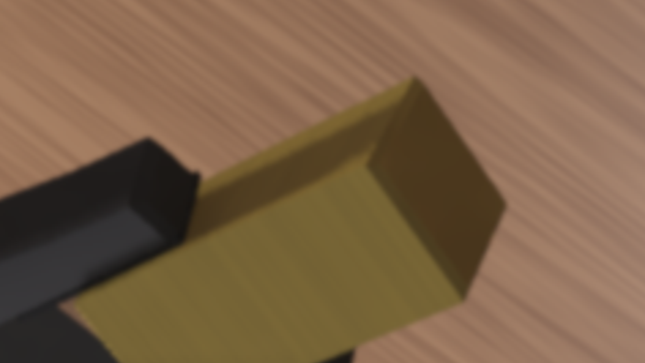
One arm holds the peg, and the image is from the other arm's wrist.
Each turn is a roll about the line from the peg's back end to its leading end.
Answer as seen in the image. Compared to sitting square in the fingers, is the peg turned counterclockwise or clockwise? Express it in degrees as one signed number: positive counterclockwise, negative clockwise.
-15

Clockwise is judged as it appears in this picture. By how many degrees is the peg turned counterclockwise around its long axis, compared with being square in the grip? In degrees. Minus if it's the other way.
-15

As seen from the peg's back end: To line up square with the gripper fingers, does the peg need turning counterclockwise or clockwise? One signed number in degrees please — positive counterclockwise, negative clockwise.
-15

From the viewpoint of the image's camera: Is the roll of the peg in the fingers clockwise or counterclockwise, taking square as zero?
clockwise
